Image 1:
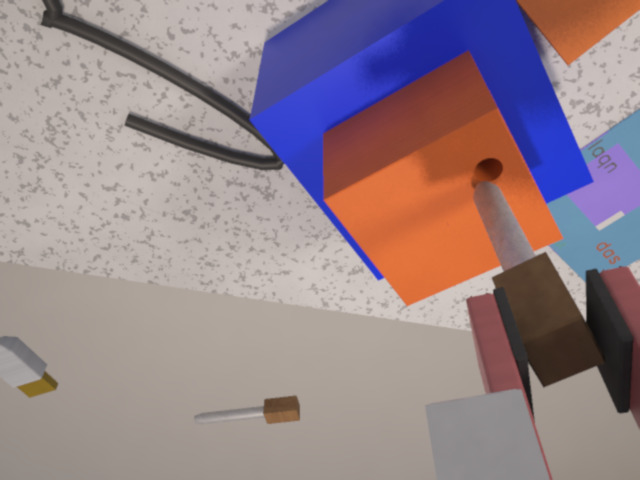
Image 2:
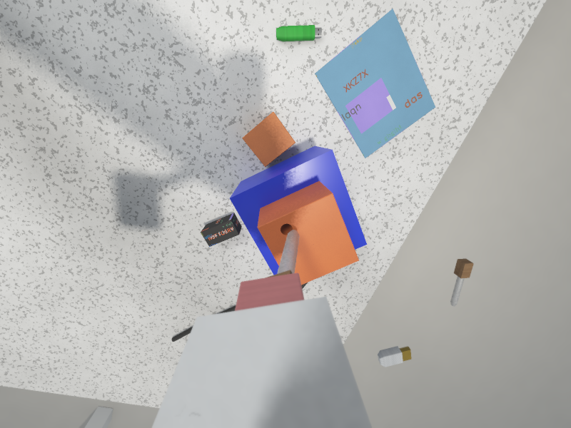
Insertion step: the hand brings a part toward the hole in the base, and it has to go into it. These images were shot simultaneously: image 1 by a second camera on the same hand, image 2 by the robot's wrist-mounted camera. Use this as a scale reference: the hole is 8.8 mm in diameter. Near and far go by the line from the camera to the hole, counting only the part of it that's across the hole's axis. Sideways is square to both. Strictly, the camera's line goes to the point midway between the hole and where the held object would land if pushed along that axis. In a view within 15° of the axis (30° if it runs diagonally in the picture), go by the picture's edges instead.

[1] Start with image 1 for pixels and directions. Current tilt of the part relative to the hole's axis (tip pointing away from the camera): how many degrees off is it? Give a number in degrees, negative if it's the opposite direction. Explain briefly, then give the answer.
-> If it were straight, the part would be seen about 37° from end-on
It's seen about 26° from end-on
Its back end leans 37 - 26 = 11° closer to the camera, so its tip points farther from the camera
Final answer: 11
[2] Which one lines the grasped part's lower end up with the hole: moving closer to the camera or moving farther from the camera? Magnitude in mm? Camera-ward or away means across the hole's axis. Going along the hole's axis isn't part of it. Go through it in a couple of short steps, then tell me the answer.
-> Image 1: tip at (484, 189), hole at (488, 170)
Image 2: tip at (294, 233), hole at (286, 229)
Let g be the gap along the axis, d the offset away from image 1's camera, and s the offset to the right in image 1
s ≈ -3.3 mm
In image 1 it looks 5.0 mm out along the axis: 0.58 g + 0.81 d + 0.01 s = 5.0
In image 2 it looks 4.7 mm across the axis (right is positive): 0.99 d - 0.16 s = 4.7
Solving: g = 2.8 mm, d = 4.2 mm
Final answer: Closer, 4.2 mm
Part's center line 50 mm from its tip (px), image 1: (524, 273)
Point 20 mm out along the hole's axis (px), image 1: (503, 208)
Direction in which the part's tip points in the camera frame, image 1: [0.05, -0.47, 0.88]
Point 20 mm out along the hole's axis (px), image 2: (288, 242)
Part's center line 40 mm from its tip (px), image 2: (287, 265)
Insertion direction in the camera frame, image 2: [-0.07, -0.34, 0.94]
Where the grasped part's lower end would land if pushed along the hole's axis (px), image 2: (293, 231)
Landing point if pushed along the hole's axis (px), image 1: (482, 184)
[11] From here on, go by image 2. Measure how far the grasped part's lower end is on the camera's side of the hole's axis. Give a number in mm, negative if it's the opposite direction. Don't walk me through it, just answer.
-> -2.8
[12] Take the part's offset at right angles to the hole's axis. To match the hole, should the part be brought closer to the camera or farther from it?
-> Closer
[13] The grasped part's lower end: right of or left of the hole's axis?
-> Right
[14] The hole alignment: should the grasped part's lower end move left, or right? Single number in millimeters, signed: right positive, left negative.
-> -4.6
